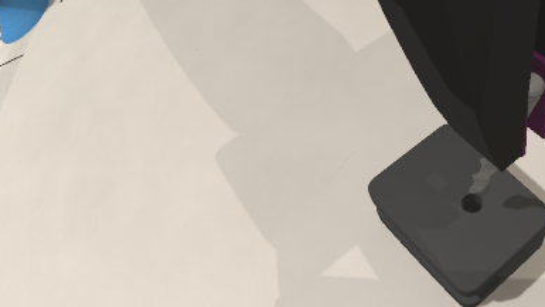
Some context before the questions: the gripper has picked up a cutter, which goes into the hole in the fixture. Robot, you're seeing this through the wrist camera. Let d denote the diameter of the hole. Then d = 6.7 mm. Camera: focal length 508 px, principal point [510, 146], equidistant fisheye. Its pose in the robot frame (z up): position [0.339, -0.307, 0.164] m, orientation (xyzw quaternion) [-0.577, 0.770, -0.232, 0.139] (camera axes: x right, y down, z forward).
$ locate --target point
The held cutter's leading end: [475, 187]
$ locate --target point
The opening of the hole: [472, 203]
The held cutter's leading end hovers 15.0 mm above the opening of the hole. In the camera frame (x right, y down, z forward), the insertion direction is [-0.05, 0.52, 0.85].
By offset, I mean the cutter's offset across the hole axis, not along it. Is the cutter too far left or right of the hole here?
right
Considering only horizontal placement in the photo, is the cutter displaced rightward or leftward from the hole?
It's displaced rightward.
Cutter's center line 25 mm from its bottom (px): [492, 156]
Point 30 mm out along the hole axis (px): [470, 154]
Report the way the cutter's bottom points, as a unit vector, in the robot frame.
[0.20, 0.11, -0.97]
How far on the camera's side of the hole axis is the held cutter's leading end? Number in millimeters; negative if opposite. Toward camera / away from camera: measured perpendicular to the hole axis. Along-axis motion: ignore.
2
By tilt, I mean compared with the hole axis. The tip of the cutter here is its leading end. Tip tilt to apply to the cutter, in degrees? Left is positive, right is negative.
-9°
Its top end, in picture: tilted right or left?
right
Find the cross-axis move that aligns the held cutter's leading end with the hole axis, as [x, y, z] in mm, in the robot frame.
[2.4, 0.6, 0.0]
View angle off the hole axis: 25 degrees
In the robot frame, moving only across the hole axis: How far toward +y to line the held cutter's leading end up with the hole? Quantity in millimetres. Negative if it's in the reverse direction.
1
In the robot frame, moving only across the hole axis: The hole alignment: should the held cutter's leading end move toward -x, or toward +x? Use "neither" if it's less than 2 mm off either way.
+x
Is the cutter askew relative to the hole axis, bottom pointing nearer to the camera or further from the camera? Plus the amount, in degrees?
10 degrees further
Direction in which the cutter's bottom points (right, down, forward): [-0.22, 0.37, 0.90]
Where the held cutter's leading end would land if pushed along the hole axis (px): [476, 209]
